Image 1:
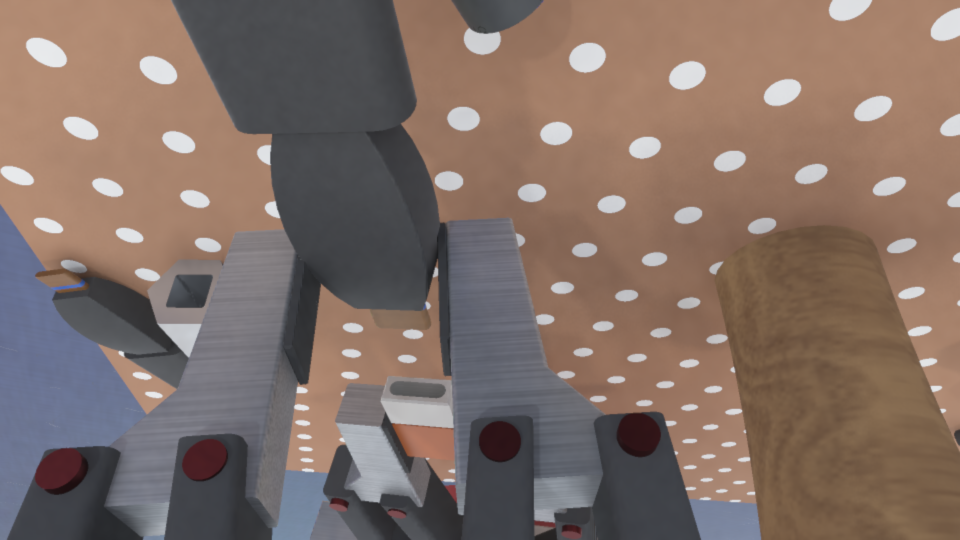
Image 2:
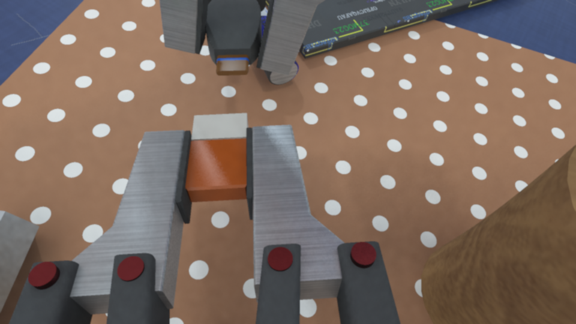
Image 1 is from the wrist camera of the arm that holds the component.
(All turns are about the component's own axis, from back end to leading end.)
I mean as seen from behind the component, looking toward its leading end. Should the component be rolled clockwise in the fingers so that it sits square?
no
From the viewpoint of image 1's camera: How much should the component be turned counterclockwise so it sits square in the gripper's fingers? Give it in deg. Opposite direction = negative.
12
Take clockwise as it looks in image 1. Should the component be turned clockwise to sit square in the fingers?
no
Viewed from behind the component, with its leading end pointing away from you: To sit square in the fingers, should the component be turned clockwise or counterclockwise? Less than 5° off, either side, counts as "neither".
counterclockwise
